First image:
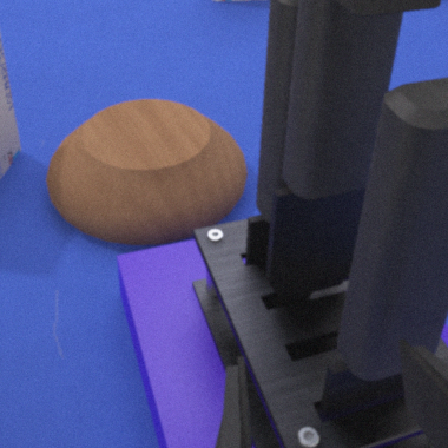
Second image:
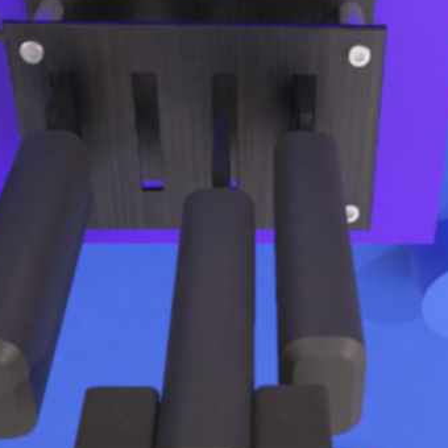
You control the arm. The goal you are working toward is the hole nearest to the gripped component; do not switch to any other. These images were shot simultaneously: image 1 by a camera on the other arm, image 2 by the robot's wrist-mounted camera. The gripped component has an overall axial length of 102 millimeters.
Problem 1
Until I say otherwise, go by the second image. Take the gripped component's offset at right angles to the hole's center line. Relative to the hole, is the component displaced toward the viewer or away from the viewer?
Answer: Toward the viewer

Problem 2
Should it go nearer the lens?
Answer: No
